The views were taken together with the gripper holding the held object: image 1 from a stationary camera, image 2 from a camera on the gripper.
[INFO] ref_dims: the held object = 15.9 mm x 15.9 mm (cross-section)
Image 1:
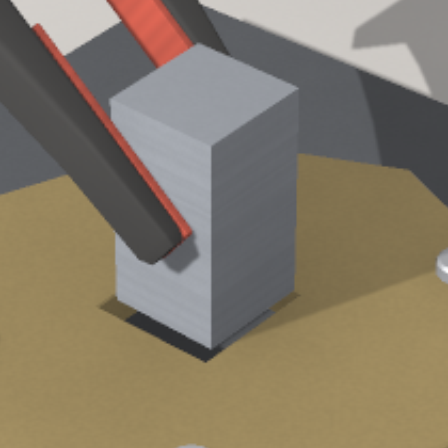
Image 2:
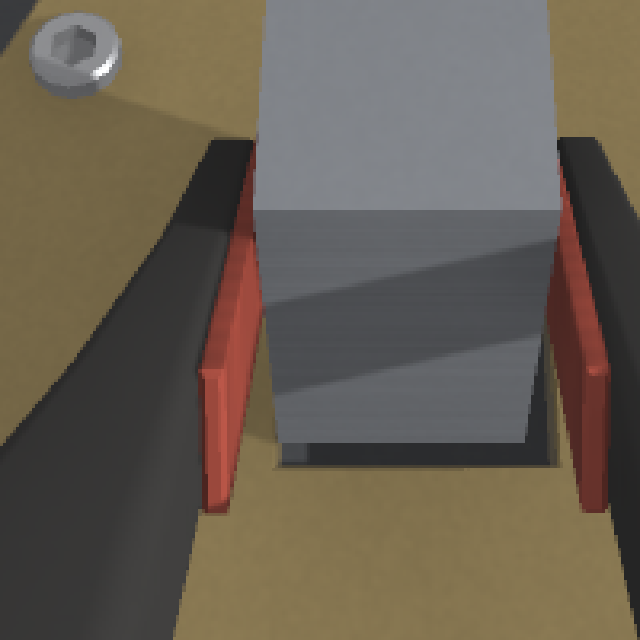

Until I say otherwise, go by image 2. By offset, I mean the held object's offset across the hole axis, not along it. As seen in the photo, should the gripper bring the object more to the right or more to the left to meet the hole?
It should bring it more to the right.
